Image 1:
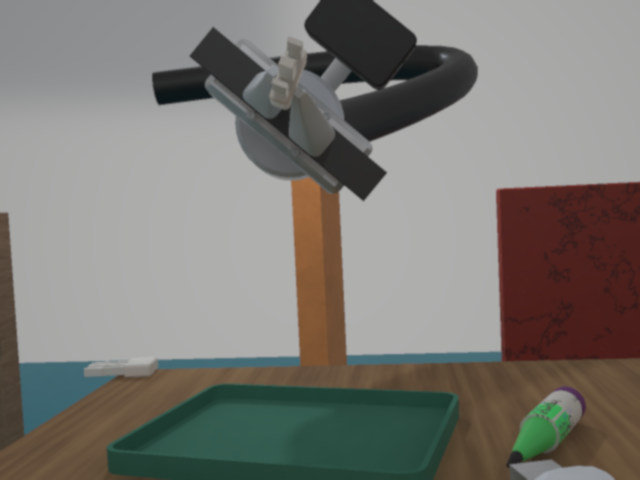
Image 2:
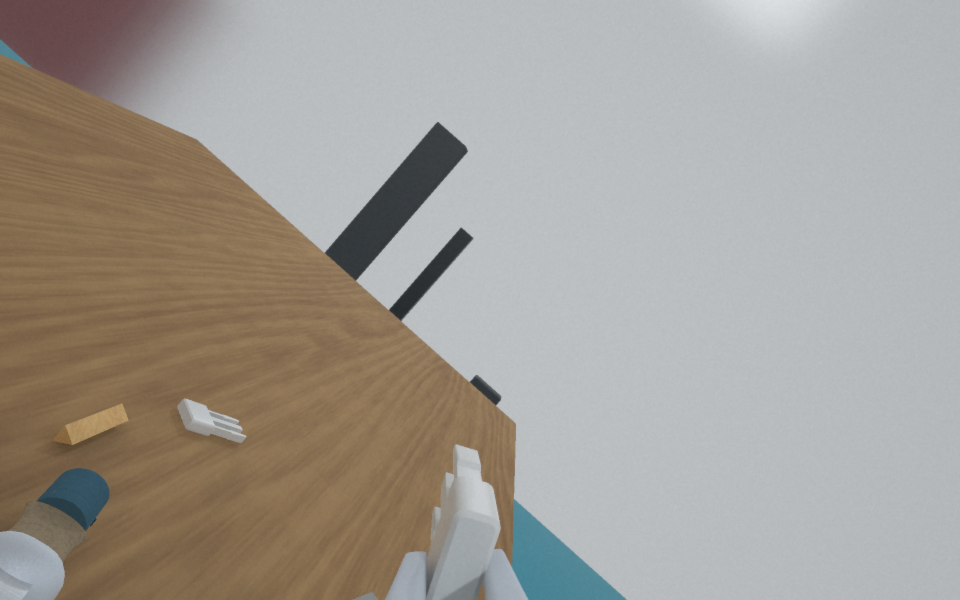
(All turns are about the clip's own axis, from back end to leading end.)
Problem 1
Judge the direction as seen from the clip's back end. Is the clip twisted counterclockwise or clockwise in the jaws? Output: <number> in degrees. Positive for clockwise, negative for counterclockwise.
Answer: 19
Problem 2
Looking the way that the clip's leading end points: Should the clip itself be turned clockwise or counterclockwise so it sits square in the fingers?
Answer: Counterclockwise
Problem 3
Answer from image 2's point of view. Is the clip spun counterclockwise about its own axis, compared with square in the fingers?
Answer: No
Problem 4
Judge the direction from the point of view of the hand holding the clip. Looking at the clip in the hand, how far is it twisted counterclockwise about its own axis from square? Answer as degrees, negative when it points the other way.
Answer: -19
